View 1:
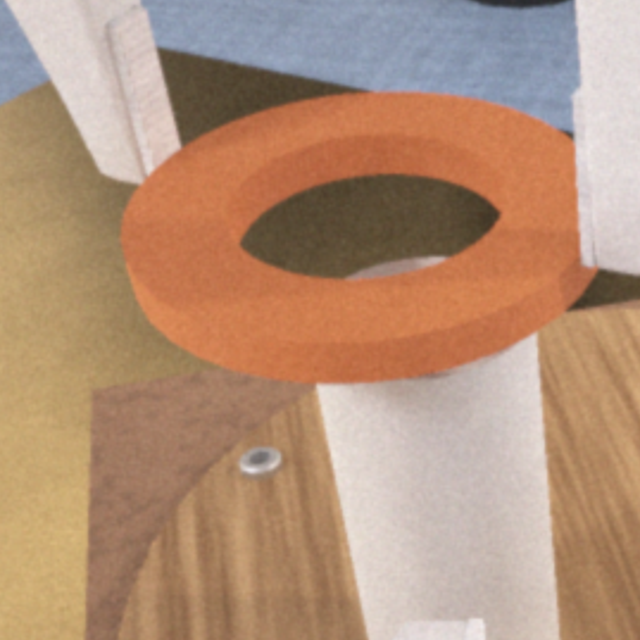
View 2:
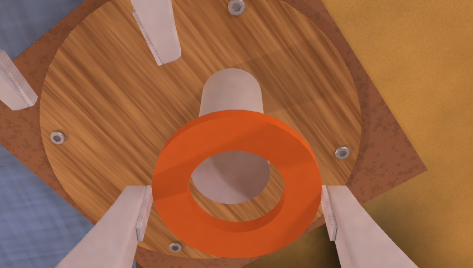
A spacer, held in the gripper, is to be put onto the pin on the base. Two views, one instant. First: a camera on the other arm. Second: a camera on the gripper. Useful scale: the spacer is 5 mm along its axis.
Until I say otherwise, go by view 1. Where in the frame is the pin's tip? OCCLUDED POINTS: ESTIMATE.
(421, 315)
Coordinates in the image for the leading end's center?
(374, 242)
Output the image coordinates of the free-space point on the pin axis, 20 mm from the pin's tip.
(398, 150)
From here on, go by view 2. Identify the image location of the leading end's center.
(236, 183)
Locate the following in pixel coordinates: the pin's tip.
(230, 172)
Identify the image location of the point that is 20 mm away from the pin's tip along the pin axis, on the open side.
(229, 214)
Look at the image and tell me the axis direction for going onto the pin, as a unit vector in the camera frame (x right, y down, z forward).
[0.00, -0.50, 0.86]
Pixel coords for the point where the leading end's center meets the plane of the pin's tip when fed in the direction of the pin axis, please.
(236, 163)
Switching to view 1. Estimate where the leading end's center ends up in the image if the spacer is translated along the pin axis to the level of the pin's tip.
(388, 329)
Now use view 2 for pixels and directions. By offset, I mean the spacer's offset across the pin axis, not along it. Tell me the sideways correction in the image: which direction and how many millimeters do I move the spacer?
Left, 2.0 mm
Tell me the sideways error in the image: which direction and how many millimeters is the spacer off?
Right, 2.0 mm
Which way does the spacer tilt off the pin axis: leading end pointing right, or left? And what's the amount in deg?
1° right
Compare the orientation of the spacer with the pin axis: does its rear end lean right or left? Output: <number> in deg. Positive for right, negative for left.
-1
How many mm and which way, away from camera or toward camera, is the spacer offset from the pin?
3.8 mm toward the camera.
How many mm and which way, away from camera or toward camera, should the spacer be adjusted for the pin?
3.8 mm away from the camera.
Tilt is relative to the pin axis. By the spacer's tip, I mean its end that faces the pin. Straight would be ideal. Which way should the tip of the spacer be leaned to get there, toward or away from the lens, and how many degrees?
Toward the lens, 3°
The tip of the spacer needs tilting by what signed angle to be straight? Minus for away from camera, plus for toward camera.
+3°
